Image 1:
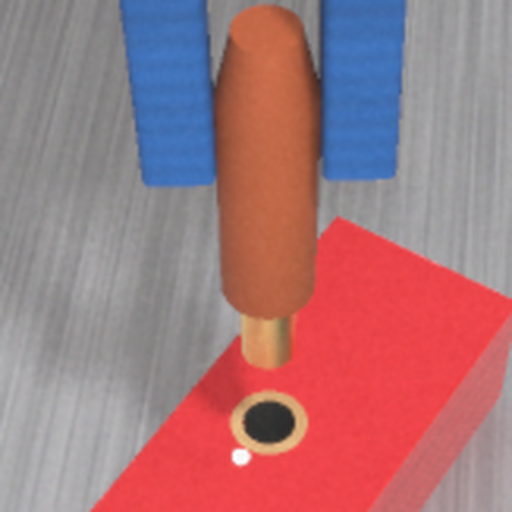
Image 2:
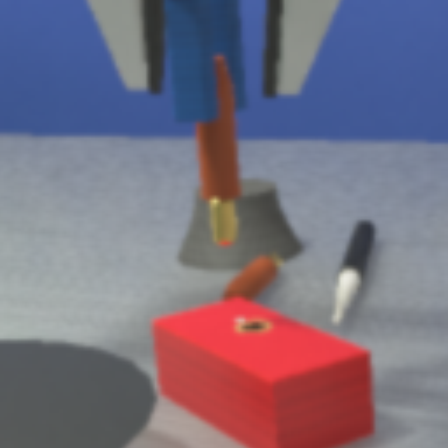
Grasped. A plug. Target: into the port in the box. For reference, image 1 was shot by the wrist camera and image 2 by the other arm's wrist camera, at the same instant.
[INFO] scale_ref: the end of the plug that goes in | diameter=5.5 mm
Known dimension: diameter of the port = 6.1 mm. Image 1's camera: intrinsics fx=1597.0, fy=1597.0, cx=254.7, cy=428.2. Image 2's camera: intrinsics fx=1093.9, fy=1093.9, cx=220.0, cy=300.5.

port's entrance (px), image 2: (253, 326)
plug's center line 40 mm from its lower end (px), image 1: (267, 53)
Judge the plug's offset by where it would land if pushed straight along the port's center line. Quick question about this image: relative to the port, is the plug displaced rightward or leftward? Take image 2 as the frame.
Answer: It's displaced leftward.
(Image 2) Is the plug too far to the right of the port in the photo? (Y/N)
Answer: N
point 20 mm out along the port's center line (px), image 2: (247, 245)
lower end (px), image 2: (225, 242)
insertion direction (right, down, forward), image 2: [0.08, 0.95, 0.30]
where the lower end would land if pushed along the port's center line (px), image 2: (232, 325)
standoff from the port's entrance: 20.5 mm
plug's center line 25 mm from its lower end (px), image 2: (216, 135)
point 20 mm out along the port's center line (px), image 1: (268, 312)
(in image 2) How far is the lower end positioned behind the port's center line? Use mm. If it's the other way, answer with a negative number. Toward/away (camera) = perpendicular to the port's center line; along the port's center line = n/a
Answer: 2.5
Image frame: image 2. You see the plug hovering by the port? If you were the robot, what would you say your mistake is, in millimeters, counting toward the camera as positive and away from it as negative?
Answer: -2.5 mm
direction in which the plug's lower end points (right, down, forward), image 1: [0.01, 0.57, 0.82]
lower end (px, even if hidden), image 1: (268, 352)
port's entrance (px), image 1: (269, 422)
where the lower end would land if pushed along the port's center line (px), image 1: (268, 462)
